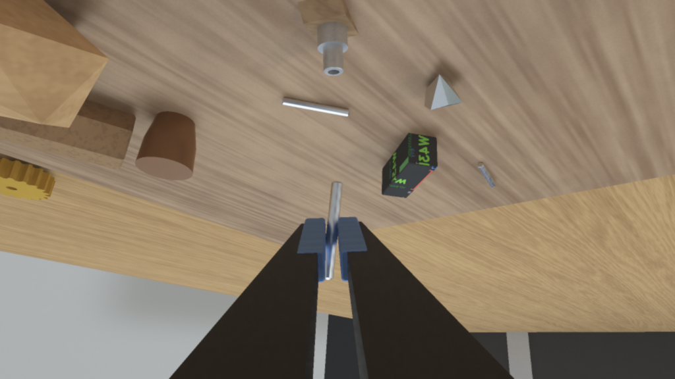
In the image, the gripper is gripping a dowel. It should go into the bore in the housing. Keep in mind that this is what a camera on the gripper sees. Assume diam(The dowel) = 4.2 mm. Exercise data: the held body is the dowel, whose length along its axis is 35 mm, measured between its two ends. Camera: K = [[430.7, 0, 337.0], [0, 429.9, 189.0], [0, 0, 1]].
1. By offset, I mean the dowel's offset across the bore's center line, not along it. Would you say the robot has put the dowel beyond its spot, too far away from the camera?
No

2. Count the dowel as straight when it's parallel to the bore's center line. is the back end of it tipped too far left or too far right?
left

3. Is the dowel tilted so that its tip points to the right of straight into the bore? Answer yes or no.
yes

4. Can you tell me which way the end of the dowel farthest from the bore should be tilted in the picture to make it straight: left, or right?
Right
